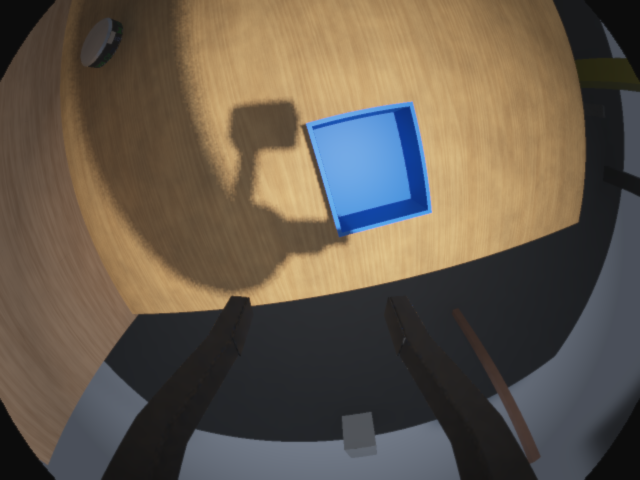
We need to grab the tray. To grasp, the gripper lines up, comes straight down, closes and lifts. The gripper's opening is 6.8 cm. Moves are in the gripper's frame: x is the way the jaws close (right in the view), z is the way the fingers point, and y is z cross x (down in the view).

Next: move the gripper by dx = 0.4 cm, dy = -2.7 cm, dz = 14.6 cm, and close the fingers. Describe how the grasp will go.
It's held firmly, and lifts cleanly.

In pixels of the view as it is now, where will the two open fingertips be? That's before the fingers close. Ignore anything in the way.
[290, 191] and [354, 191]

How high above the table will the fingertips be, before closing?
2.2 cm

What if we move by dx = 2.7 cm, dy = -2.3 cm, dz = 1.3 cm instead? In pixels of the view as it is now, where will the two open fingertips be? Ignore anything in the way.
[303, 254] and [432, 253]

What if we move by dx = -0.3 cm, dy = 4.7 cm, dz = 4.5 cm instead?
[272, 313] and [358, 313]
